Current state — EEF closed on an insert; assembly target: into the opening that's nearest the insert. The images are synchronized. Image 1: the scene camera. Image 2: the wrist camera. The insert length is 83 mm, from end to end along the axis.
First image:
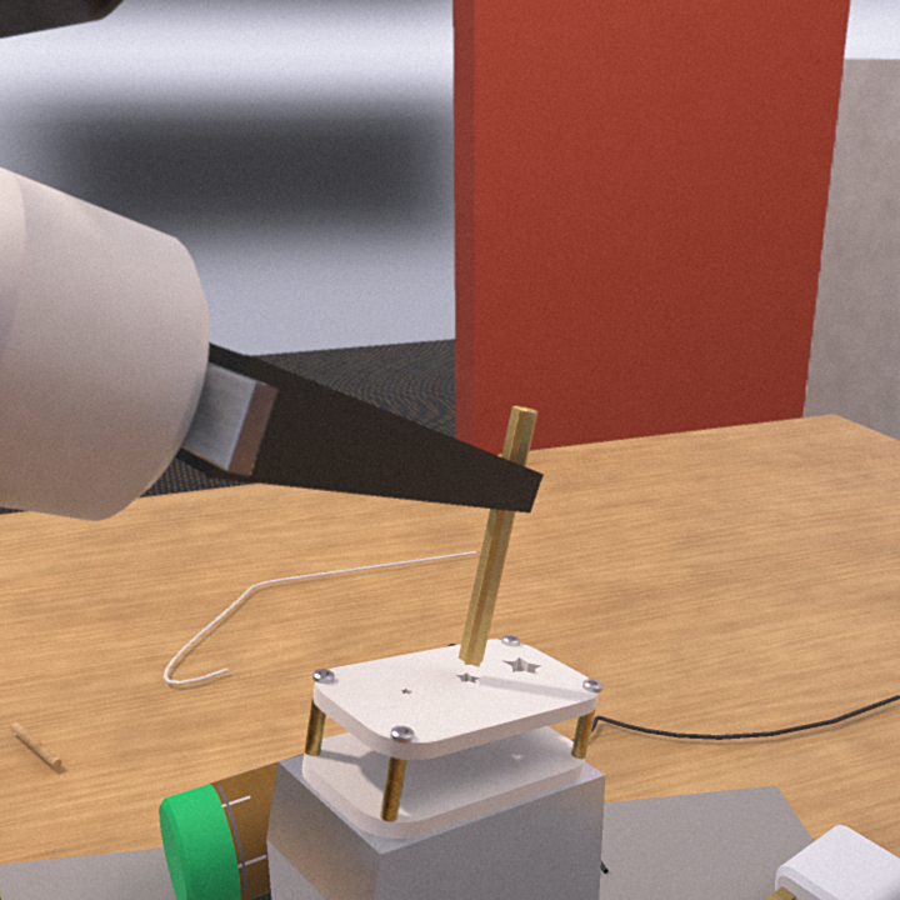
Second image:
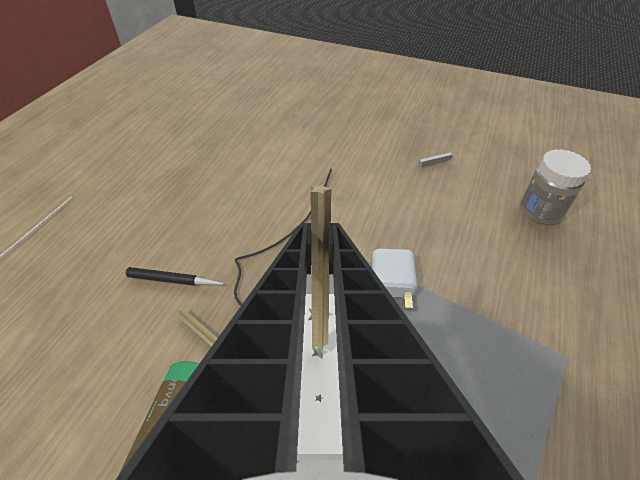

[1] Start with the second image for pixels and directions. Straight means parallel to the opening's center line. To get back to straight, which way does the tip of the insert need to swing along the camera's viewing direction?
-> Away from the camera

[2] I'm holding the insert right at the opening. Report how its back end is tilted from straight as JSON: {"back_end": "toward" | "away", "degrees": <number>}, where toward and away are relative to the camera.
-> {"back_end": "away", "degrees": 3}
